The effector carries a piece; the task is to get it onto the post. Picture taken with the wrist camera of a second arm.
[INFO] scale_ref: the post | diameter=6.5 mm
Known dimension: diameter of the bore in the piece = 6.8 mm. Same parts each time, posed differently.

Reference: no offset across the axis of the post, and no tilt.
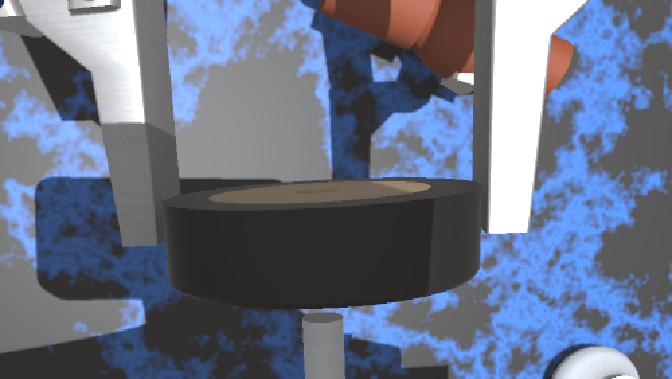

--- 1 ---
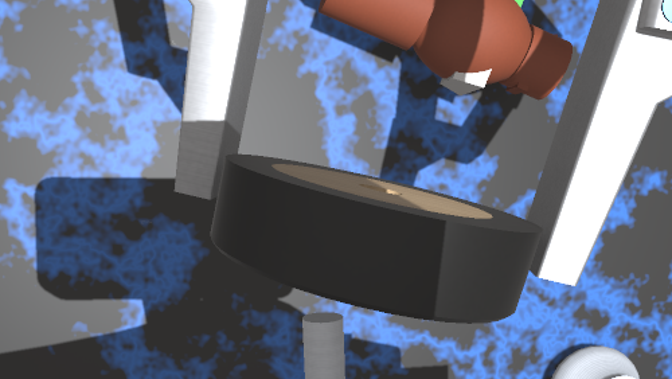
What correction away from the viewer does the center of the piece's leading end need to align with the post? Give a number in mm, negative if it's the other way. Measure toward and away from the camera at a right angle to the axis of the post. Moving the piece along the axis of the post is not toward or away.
0

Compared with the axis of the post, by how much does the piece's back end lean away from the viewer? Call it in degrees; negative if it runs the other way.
-1

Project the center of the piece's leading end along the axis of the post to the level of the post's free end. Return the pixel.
[360, 316]

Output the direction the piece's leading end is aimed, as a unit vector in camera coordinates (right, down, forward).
[-0.21, 0.94, 0.29]

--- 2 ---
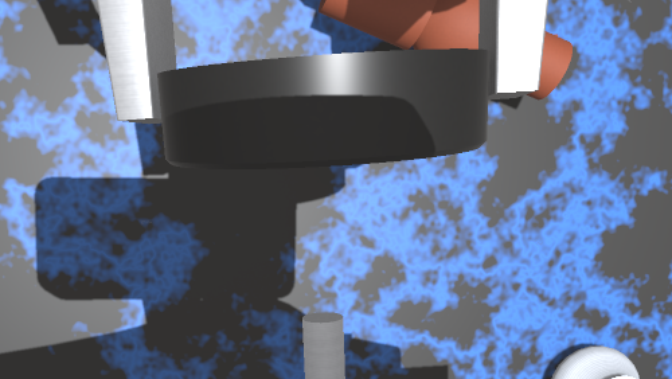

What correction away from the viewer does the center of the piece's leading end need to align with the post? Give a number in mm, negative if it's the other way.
-1

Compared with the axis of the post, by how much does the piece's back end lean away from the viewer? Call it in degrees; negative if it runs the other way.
-2

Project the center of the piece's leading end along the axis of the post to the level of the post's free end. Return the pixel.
[328, 315]

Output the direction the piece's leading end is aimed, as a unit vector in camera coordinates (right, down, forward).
[0.06, 0.96, 0.29]

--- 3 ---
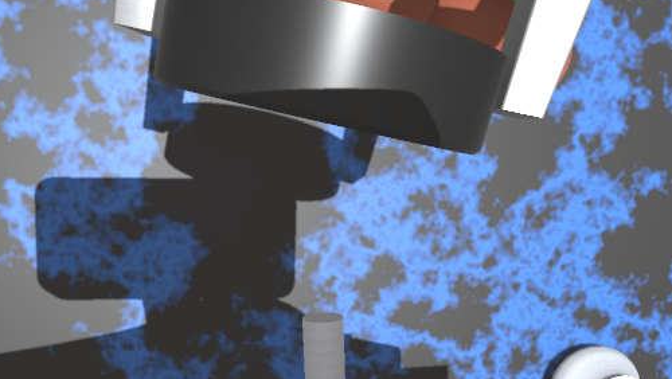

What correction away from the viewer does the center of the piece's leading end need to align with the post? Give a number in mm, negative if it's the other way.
2

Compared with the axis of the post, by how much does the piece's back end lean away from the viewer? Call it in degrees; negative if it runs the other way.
-1

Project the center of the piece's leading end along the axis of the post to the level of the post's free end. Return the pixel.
[322, 321]

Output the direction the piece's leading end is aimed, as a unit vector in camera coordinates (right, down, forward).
[-0.21, 0.93, 0.29]

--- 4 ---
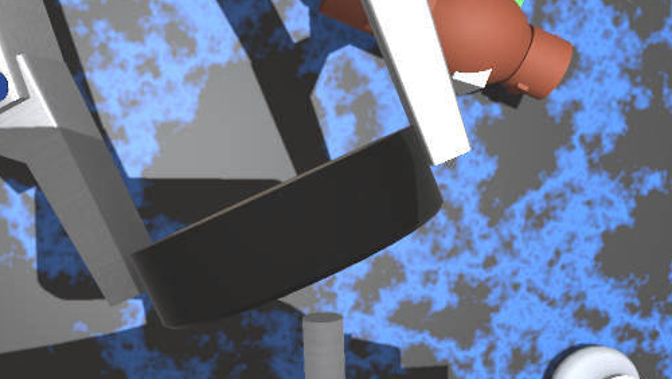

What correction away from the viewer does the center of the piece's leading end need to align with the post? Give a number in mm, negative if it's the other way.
-2

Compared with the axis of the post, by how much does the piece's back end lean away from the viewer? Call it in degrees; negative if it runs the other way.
3

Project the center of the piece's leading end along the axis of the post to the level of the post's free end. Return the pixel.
[303, 315]

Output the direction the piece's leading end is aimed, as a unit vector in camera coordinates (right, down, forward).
[0.41, 0.90, 0.16]

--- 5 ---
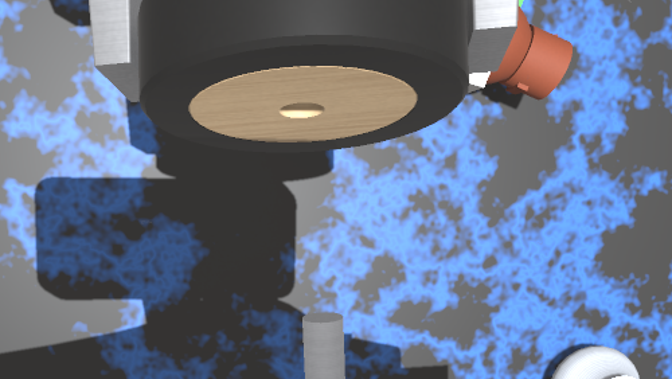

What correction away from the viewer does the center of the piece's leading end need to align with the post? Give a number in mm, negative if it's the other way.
0

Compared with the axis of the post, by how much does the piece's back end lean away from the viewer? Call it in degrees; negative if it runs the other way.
17

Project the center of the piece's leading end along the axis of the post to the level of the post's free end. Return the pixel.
[310, 318]

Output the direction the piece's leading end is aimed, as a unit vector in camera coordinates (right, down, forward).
[0.02, 1.00, -0.04]

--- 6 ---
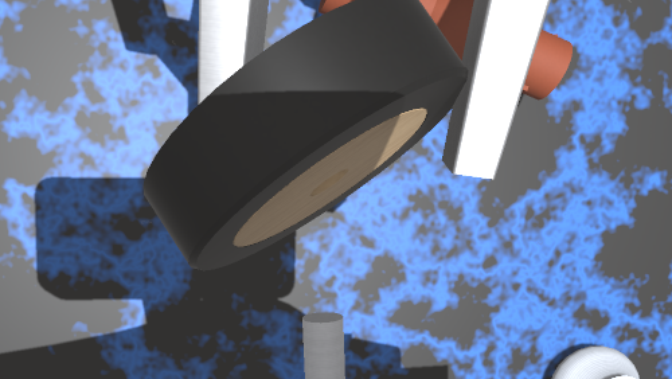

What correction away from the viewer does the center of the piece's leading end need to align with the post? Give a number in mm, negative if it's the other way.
4

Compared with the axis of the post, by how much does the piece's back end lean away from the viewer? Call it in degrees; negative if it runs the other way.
16

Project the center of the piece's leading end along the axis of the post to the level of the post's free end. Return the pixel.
[334, 323]

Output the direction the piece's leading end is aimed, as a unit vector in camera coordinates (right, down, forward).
[0.54, 0.84, -0.08]

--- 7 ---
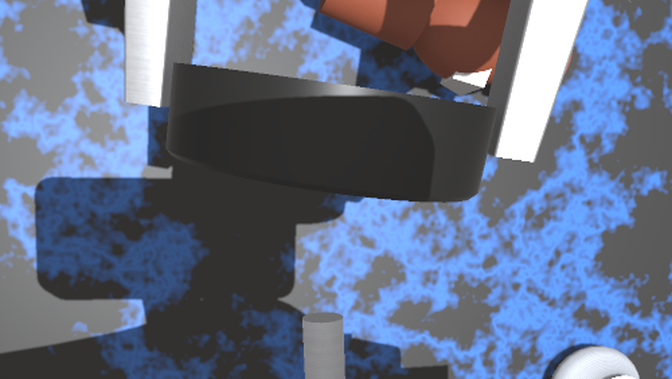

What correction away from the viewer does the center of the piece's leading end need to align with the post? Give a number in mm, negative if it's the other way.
-2

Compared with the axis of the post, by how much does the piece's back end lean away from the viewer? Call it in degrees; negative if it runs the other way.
-3

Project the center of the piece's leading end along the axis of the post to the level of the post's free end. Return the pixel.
[324, 314]

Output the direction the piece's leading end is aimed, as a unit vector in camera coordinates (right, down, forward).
[-0.13, 0.94, 0.31]
